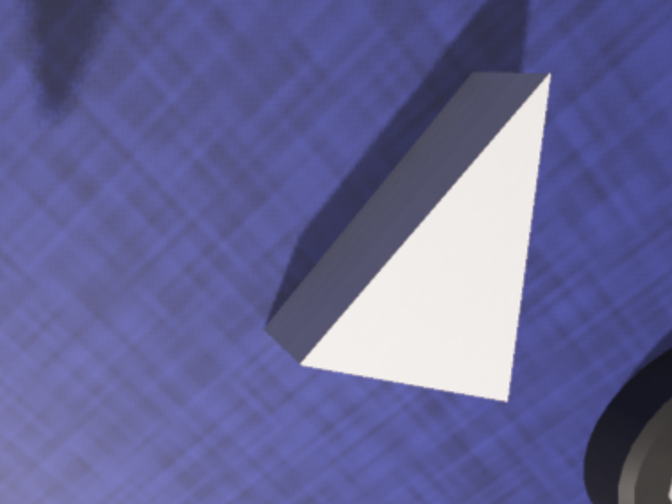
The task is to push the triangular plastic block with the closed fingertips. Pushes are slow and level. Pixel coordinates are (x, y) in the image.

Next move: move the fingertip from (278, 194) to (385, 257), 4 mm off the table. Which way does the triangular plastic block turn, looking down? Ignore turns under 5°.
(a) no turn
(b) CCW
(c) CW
a

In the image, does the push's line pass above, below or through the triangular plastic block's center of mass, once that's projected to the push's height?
Through it

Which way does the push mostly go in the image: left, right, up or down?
right
